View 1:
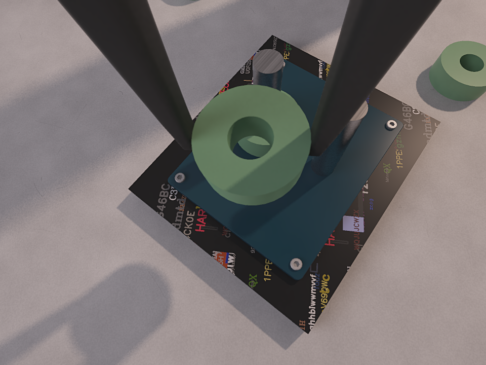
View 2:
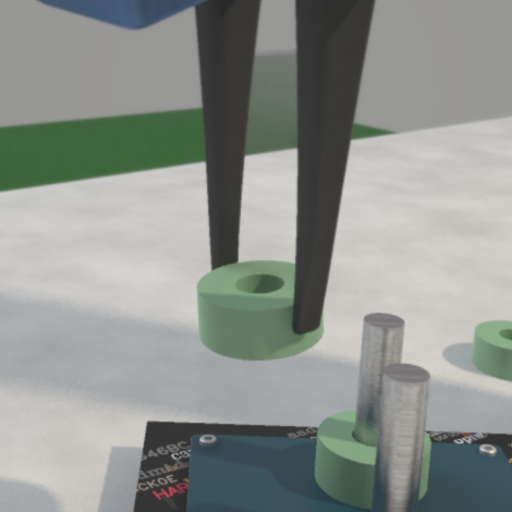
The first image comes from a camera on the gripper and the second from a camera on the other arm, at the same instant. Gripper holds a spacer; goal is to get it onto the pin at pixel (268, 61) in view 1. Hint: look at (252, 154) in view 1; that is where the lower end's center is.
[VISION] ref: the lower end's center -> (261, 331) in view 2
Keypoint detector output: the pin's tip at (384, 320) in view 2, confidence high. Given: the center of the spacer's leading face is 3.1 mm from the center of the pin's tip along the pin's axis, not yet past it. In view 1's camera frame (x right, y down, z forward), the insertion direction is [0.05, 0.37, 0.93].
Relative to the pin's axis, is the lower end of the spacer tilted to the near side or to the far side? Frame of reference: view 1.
Far side

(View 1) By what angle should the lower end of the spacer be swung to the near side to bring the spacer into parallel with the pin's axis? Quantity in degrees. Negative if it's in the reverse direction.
6

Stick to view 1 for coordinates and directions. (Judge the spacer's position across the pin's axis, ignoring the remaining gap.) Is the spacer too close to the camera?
Yes.

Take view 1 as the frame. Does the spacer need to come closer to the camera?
No.
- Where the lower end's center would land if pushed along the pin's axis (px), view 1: (252, 158)
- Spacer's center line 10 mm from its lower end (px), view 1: (251, 142)
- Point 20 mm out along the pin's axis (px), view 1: (269, 15)
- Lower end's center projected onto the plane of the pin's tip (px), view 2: (260, 342)

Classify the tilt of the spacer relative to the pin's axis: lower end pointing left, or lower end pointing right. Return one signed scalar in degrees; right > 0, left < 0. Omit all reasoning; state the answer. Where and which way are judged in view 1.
1

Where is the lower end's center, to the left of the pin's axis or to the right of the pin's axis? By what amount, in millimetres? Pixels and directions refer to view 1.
5.4 mm left
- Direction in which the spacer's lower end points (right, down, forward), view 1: [0.07, 0.26, 0.96]

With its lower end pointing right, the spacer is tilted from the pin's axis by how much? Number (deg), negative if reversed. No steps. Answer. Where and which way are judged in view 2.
5

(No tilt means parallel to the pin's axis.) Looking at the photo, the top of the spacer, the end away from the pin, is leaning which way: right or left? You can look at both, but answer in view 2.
left
